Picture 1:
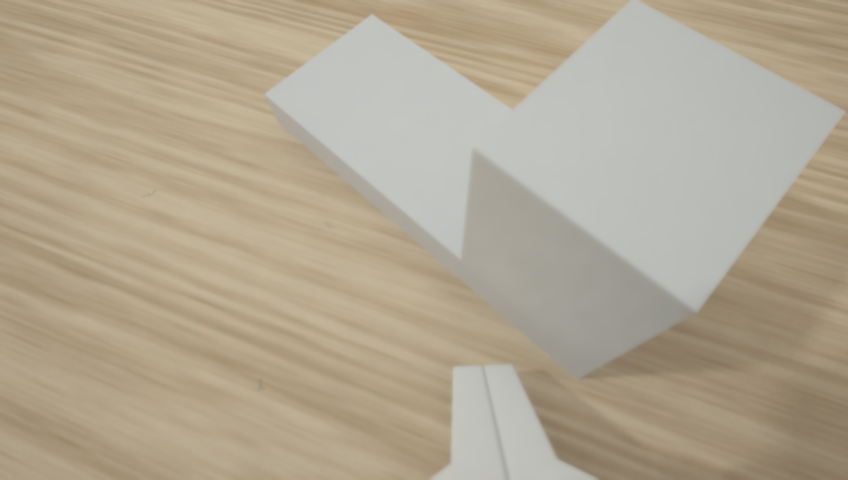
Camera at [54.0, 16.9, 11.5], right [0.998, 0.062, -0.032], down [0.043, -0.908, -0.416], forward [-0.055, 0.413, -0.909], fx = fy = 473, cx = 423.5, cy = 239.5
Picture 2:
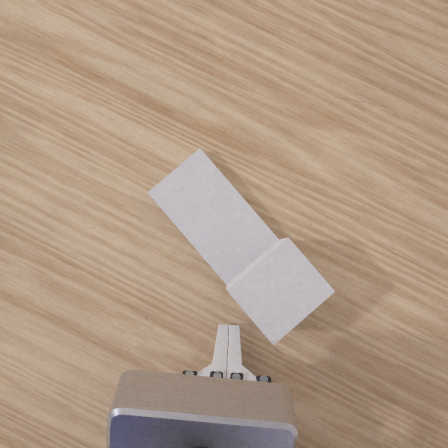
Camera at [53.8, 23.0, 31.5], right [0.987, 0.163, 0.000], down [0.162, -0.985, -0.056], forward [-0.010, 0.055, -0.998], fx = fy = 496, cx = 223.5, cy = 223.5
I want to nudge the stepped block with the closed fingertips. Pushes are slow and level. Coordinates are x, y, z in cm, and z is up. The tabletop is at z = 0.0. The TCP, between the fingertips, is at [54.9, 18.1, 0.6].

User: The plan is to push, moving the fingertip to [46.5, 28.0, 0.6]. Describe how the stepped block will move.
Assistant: It slides along with almost no turn.
